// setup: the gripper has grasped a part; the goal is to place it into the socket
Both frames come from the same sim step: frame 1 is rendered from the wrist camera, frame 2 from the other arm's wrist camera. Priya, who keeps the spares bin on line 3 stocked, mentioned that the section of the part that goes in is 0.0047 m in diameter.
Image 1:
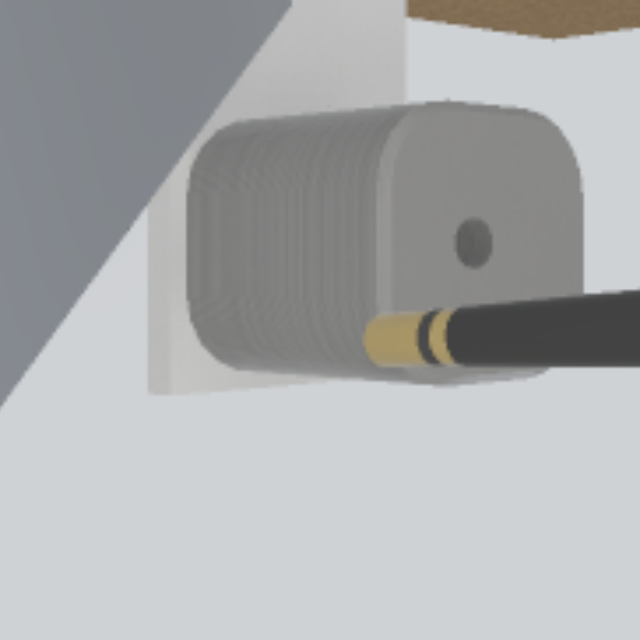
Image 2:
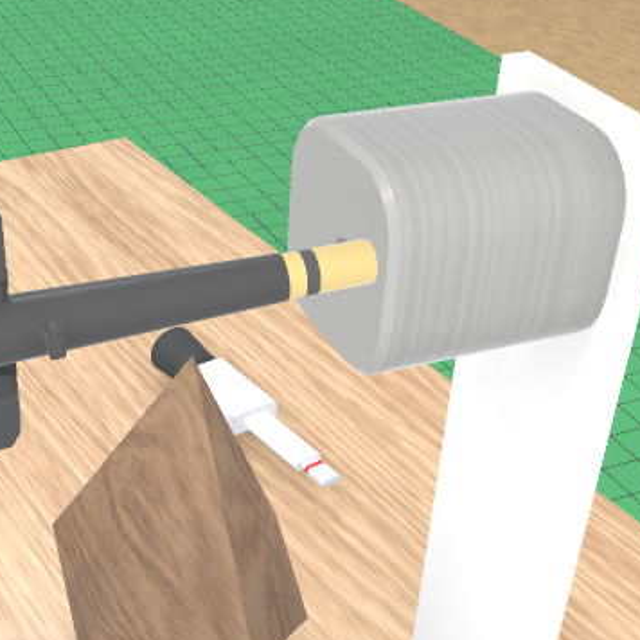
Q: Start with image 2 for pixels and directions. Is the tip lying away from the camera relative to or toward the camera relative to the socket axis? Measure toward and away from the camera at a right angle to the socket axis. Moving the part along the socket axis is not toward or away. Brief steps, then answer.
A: Image 2: tip at [369, 260], socket at [343, 257]
Image 1: tip at [383, 340], socket at [474, 243]
Let g be the gap along the axis, d the offset away from image 2's camera, and s the offset downward in image 2
s ≈ 0.8 mm
In image 2 it looks -2.6 mm out along the axis: 0.91 g + 0.42 d = -2.6
In image 1 it looks 8.4 mm across the axis (down is positive): -0.5 d - 0.87 s = 8.4
Solving: g = 5.5 mm, d = -18.2 mm
Final answer: toward
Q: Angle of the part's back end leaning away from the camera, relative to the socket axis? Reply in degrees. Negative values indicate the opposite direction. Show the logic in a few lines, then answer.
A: If it were straight, the part would be seen about 64° from end-on
It's seen about 69° from end-on
Its back end leans 69 - 64 = 5° away from the camera, so its tip points toward the camera
Final answer: 5
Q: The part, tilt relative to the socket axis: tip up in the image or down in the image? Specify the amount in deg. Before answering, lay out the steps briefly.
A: Tip at [369, 260]
30 mm back along its center line: [89, 313]
If it were straight, that would be at [93, 307]
The difference has a component of 5.5 px down in the image
At about 10.28 px/mm, that's 5.5 / 10.28 = 0.5 mm
Its back end leans asin(0.5 / 30) = 1° that way, so its tip points up in the image
Final answer: up, 1°
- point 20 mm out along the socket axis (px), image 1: [628, 241]
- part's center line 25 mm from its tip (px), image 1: [611, 329]
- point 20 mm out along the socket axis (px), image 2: [188, 283]
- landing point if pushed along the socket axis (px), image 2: [417, 252]
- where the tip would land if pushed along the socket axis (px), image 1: [341, 337]
